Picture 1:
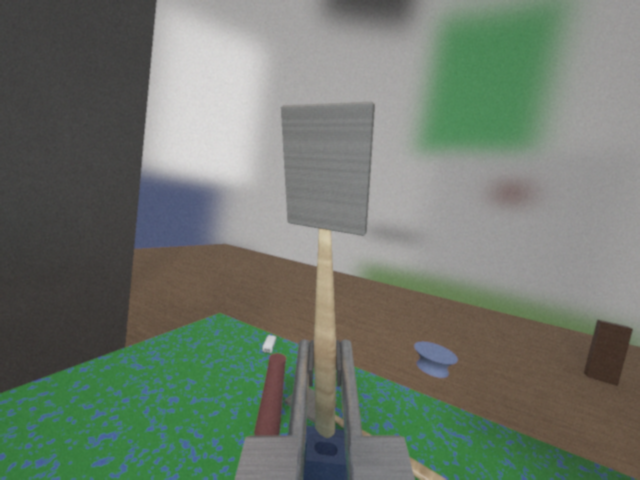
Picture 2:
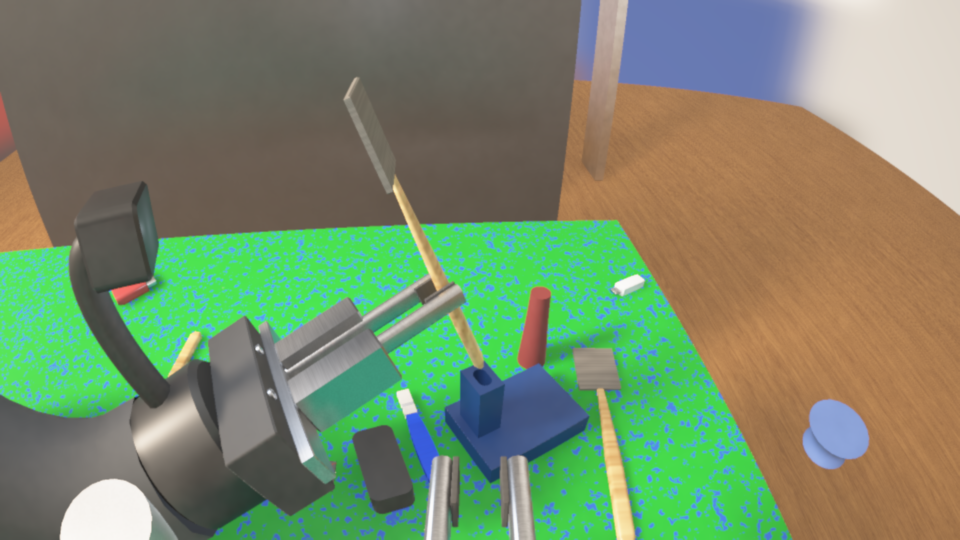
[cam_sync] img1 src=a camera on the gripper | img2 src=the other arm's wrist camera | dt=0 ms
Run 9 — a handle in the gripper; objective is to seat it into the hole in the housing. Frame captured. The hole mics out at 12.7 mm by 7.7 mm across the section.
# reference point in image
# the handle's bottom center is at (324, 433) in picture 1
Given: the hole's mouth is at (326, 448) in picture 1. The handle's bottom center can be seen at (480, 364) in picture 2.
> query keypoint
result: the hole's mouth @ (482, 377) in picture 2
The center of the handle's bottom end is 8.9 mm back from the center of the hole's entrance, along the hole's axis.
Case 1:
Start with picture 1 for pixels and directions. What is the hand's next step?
Swing the handle's rear end 6° to the right and 19° further from the camera, pivoting on its bottom. Turn it 25° anticlockwise, as seen from its rear end. Shift the handle 1.9 mm to the right. Then guide it straight in.
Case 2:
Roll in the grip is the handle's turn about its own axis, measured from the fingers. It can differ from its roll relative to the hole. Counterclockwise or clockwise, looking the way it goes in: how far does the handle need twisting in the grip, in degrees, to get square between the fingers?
counterclockwise, 25 degrees
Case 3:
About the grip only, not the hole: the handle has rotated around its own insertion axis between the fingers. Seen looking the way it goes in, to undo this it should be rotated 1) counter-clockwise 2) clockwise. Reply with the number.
1
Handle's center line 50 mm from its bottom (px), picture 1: (324, 363)
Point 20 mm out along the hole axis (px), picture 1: (331, 413)
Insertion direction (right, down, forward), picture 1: [-0.15, 0.98, 0.09]
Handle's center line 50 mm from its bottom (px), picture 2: (447, 296)
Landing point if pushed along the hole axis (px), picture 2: (479, 375)
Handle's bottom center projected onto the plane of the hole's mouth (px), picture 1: (322, 448)
